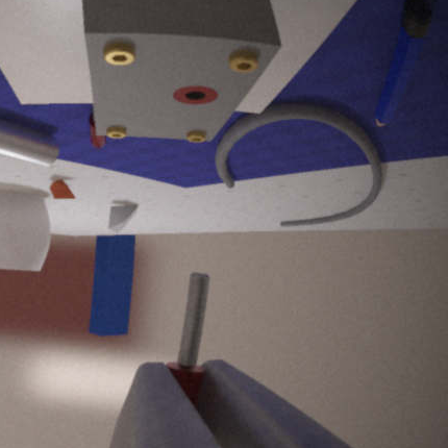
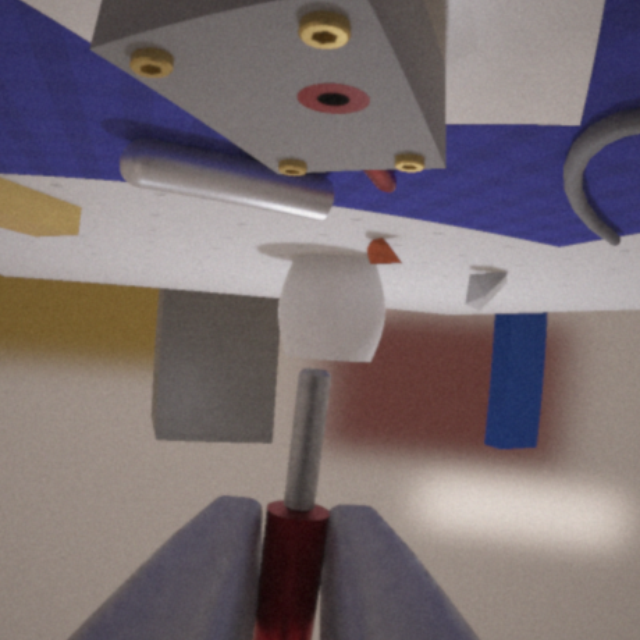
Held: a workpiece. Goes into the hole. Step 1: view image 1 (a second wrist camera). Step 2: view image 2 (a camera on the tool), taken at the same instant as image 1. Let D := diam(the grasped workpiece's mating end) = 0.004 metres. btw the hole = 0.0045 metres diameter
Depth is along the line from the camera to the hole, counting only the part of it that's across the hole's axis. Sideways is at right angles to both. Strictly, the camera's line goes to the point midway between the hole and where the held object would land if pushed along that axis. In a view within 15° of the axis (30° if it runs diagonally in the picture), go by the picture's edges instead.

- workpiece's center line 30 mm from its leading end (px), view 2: (288, 592)

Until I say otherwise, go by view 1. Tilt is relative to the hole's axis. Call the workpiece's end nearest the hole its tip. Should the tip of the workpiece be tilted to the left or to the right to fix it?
The tip should be tilted to the left.

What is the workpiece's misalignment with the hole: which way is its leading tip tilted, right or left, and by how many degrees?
Right, 2 degrees
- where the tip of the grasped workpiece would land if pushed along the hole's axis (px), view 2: (334, 96)
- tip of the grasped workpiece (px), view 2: (315, 369)
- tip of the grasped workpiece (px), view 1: (200, 273)
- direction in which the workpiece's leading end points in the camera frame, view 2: [0.12, -0.99, 0.01]
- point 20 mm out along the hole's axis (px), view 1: (200, 191)
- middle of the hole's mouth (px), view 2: (333, 99)

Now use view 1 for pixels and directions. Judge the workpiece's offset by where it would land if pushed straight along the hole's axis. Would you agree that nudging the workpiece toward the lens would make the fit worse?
Yes

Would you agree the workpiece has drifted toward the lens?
Yes
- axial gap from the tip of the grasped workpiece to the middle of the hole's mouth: 35.6 mm
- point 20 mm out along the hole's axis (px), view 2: (323, 244)
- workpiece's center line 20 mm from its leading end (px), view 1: (184, 376)
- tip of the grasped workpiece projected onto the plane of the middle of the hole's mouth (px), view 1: (197, 94)
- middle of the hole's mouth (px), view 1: (195, 95)

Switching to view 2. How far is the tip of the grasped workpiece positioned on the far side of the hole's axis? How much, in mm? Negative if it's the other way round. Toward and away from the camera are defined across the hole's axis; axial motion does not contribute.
-0.9

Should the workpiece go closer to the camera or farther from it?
Farther
